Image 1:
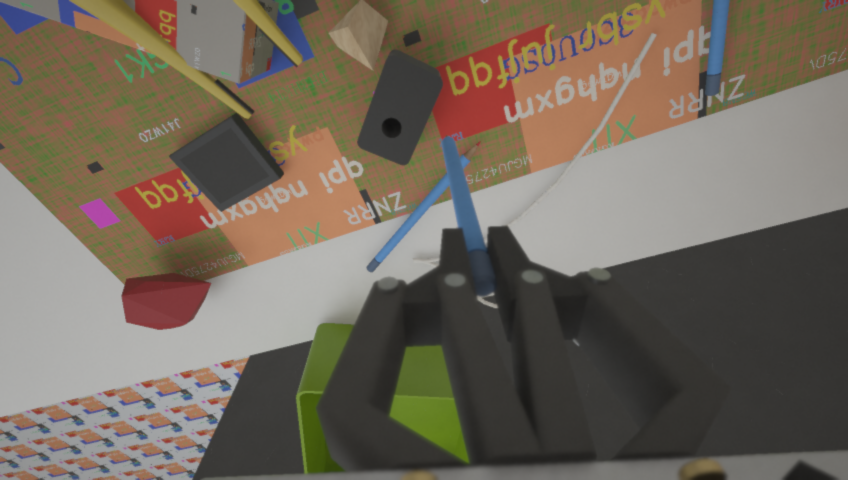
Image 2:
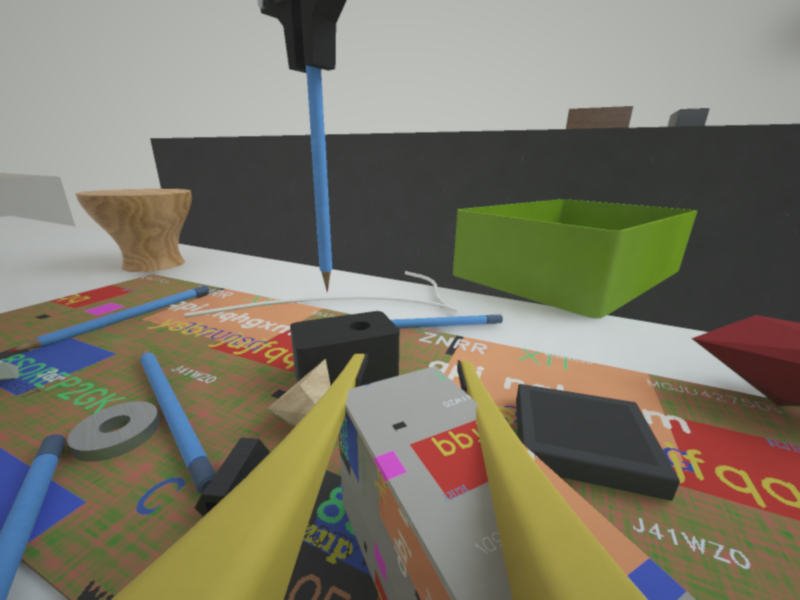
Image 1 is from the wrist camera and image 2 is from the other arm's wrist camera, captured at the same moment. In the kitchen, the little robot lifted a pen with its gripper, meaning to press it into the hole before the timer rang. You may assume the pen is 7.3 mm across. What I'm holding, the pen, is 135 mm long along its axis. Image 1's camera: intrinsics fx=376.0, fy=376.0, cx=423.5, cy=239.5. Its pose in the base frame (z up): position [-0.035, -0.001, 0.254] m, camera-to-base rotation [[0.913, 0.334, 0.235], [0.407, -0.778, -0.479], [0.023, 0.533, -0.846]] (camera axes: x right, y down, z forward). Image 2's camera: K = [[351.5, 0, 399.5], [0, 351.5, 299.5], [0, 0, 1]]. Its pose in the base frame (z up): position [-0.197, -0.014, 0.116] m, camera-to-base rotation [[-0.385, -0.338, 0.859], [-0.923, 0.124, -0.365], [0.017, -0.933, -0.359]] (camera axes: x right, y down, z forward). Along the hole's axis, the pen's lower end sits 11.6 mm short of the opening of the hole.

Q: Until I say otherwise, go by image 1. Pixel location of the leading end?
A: x=446, y=135

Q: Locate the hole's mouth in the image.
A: x=391, y=128

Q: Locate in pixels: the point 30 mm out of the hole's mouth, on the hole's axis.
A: x=388, y=144

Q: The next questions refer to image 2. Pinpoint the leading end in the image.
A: x=327, y=292

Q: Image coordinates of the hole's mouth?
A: x=360, y=325

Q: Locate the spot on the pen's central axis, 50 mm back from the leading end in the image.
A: x=322, y=208

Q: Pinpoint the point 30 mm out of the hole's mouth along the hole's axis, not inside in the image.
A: x=358, y=274

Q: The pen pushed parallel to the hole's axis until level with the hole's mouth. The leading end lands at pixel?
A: x=328, y=309

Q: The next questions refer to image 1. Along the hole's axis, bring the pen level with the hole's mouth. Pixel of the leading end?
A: x=444, y=129

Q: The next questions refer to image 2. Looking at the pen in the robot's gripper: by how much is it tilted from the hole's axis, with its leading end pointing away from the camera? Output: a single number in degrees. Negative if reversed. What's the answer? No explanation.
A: 0

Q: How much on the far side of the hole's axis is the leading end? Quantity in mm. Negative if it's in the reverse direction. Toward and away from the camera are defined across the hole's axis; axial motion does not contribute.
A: 26

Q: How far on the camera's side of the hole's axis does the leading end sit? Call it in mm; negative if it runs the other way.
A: -26

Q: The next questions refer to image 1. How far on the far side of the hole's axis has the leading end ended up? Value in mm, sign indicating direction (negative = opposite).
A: 2

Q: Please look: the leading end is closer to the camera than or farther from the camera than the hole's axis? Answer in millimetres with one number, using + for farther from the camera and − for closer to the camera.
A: 2
